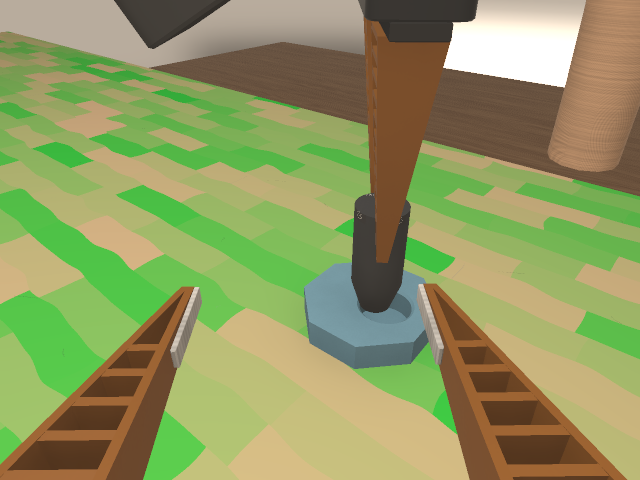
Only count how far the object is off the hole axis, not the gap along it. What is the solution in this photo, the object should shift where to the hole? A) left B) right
B
